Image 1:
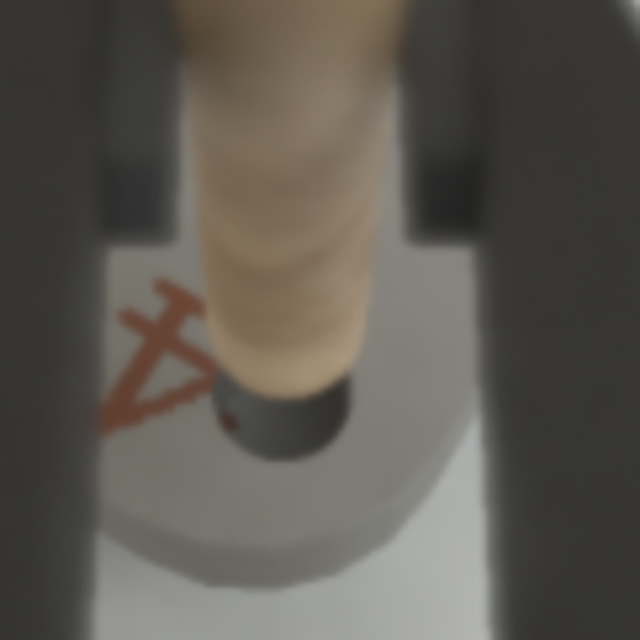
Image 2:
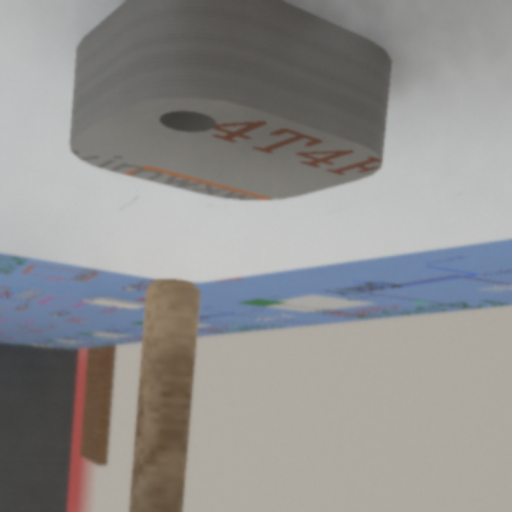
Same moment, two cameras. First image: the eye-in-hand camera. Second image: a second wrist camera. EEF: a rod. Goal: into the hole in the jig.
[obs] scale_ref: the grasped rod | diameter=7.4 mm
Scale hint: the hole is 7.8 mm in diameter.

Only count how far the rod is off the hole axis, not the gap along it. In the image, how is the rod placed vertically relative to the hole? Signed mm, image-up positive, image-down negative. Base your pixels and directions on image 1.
-2.1 mm
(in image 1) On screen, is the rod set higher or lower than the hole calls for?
lower
